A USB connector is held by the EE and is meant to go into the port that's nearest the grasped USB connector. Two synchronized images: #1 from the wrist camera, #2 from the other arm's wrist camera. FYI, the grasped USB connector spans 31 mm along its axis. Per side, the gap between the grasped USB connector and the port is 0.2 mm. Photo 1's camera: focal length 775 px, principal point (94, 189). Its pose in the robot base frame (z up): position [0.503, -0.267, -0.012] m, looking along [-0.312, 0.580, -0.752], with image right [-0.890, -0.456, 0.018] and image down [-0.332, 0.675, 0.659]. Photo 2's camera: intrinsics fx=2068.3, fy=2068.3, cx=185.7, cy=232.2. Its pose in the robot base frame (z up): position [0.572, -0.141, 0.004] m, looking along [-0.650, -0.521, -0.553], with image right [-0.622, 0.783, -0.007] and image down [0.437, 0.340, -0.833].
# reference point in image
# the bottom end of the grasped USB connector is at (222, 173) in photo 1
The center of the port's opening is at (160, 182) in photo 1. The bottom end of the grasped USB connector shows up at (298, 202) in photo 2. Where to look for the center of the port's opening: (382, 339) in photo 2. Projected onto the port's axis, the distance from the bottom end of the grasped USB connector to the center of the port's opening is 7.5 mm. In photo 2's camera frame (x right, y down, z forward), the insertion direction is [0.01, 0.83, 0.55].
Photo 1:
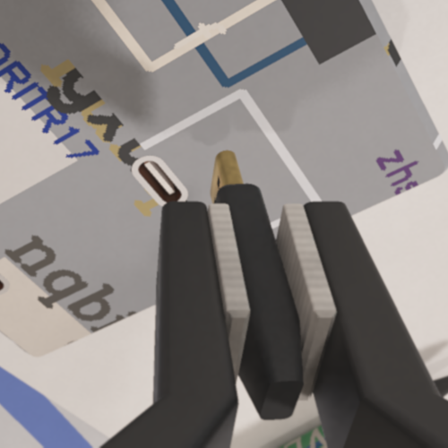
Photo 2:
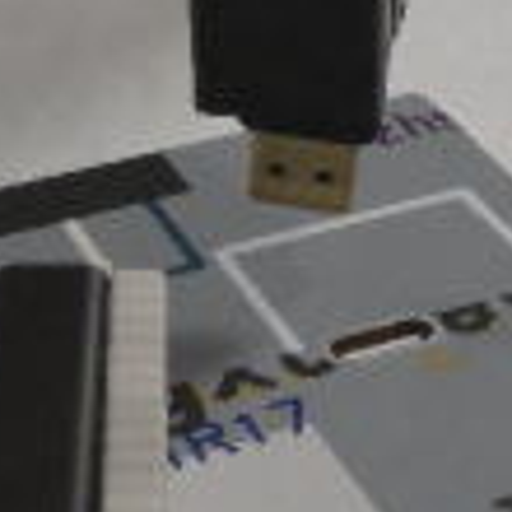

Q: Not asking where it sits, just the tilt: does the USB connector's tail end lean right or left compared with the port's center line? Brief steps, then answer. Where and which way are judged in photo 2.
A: Tip at (298, 202)
10 mm back along its center line: (311, 90)
If it were straight, that would be at (301, 92)
The difference has a component of 9.5 px right
At about 13.14 px/mm, that's 9.5 / 13.14 = 0.7 mm
Its tail end leans asin(0.7 / 10) = 4° that way, so its tip points left
Answer: Right
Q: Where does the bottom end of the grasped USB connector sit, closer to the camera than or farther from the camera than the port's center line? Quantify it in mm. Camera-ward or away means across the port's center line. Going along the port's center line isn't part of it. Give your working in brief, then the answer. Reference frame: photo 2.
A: Photo 2: tip at (298, 202), port at (382, 339)
Photo 1: tip at (222, 173), port at (160, 182)
Let g be the gap along the axis, d the offset away from photo 2's camera, and s the offset to the right in photo 2
s ≈ -6.9 mm
In photo 2 it looks 10.3 mm out along the axis: 0.8 g + 0.59 d + 0.02 s = 10.3
In photo 1 it looks 7.7 mm across the axis (right is positive): 1.0 d - 0.04 s = 7.7
Solving: g = 7.6 mm, d = 7.4 mm
Answer: 7.4 mm farther
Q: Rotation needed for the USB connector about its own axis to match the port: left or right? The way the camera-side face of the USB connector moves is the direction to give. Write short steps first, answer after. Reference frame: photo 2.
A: Across its tip, its midline runs from (247, 194) to (350, 210)
Matched to the port, that would run from (251, 210) to (344, 194)
So it's rolled about 35° left
Answer: Right
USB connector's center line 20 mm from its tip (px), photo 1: (256, 305)
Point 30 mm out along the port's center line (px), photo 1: (182, 363)
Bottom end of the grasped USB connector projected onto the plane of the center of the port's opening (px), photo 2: (296, 280)
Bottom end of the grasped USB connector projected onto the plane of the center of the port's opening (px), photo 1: (214, 136)
